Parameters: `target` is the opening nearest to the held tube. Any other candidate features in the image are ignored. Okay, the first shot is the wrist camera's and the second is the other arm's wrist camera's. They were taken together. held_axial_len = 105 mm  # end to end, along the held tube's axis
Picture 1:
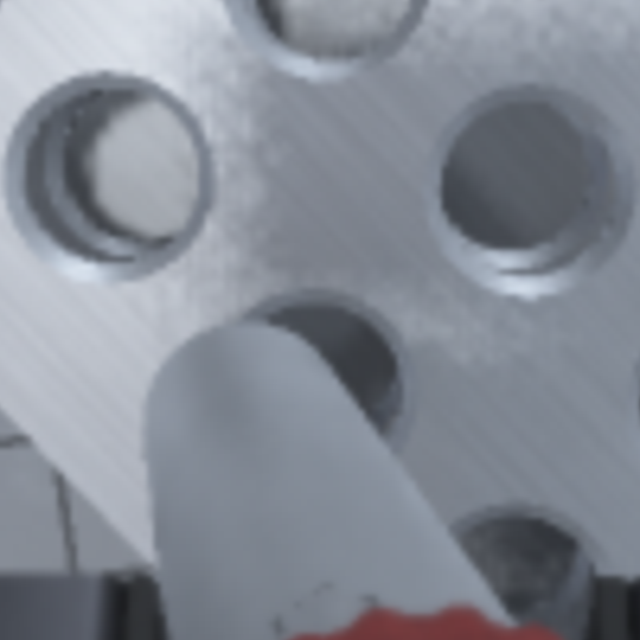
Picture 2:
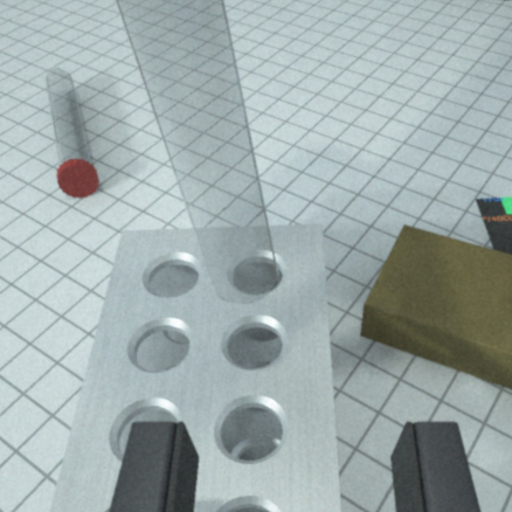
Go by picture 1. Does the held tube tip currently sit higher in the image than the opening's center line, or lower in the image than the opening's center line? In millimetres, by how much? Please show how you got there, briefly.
Tip at (243, 420), opening at (313, 393)
Gap along the axis ≈ 32.3 mm
Pushed straight in, it lands at (264, 363)
Its miss has a component of 30.4 px up in the image
Scale that way ≈ 10.77 px/mm
Offset = 30.4 / 10.77 = 2.8 mm
Answer: 2.8 mm higher
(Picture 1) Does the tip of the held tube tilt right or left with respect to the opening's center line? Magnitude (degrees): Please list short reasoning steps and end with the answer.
Tip at (243, 420)
50 mm back along its center line: (298, 564)
If it were straight, that would be at (190, 567)
The difference has a component of 107.9 px right
At about 17.87 px/mm, that's 107.9 / 17.87 = 6.0 mm
Its rear end leans asin(6.0 / 50) = 7° that way, so its tip points left
Answer: 7 degrees left
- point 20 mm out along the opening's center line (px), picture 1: (306, 430)
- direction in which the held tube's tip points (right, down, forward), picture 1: [-0.12, -0.05, 0.99]
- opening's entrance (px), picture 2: (254, 341)
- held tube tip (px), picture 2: (246, 282)
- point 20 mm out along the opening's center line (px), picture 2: (247, 298)
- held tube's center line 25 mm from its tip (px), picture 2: (222, 193)
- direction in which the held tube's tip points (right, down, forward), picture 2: [0.12, 0.65, 0.75]
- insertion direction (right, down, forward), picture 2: [0.03, 0.59, 0.81]
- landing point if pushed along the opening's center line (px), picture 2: (258, 356)
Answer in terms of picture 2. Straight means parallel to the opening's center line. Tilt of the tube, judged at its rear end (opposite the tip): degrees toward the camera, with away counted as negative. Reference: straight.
-5°
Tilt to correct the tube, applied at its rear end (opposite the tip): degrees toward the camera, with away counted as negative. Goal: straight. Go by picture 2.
5°
